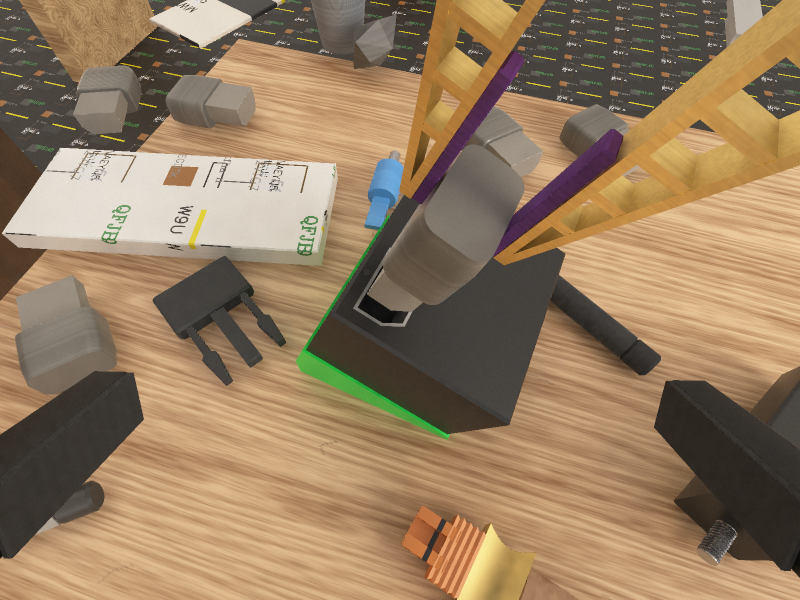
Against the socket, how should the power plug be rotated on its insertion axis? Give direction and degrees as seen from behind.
Anticlockwise 2°
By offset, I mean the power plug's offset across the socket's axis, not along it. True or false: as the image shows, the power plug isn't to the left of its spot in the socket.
True
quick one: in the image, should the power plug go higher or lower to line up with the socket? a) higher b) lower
b
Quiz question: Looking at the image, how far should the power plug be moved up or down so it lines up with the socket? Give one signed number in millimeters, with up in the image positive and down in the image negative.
-1.6 mm
